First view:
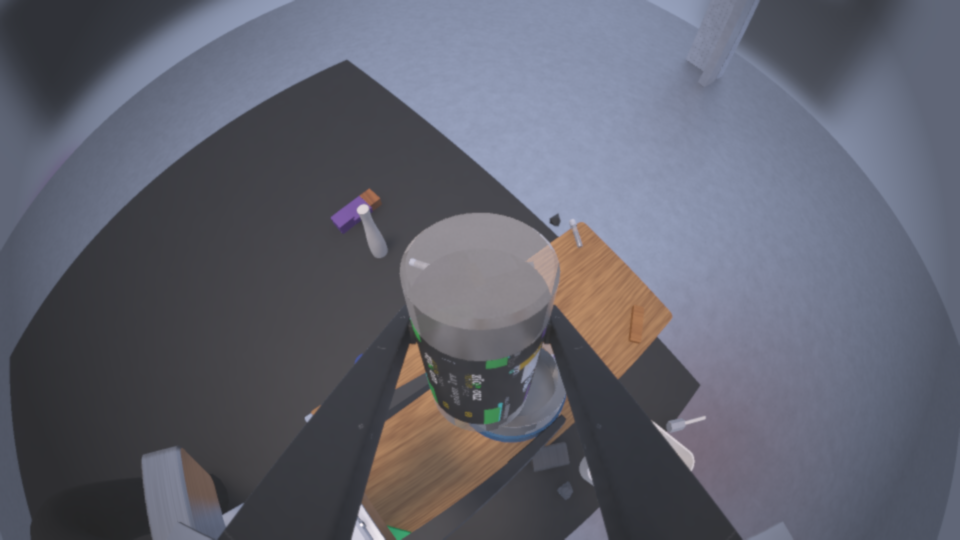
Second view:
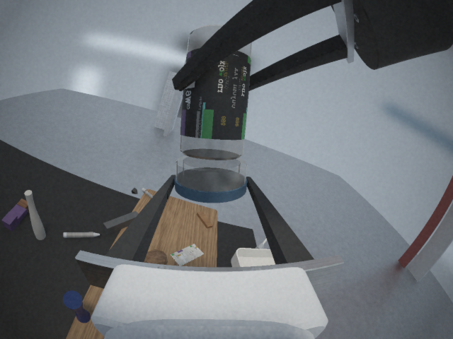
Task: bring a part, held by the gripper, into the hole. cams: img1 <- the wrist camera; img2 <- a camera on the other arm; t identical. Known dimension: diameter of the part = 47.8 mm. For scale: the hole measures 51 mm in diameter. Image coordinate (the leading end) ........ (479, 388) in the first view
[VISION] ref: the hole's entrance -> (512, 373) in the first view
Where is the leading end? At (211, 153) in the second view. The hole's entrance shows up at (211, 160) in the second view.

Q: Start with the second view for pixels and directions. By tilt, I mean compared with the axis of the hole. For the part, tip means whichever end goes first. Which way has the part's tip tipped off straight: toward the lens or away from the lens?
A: Toward the lens, by 2°.
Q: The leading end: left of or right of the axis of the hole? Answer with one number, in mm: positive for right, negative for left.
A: -0.6
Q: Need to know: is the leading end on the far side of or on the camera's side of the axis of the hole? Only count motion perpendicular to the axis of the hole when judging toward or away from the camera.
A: camera's side
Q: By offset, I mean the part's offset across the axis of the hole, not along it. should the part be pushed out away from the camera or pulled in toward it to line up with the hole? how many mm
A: pushed out away from the camera, 22.2 mm
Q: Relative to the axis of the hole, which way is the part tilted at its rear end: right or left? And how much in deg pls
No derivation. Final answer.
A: 2° right
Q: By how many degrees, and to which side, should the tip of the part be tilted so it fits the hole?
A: 2° to the right
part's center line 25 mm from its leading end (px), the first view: (479, 365)
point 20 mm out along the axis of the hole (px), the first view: (514, 356)
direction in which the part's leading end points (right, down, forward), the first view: [0.00, 0.69, 0.72]
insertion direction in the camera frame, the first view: [0.04, 0.69, 0.72]
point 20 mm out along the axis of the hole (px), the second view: (212, 138)
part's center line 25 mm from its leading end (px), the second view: (213, 120)
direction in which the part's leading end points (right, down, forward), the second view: [-0.08, 0.96, 0.26]
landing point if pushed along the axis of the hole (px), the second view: (210, 168)
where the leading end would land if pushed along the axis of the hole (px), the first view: (480, 397)
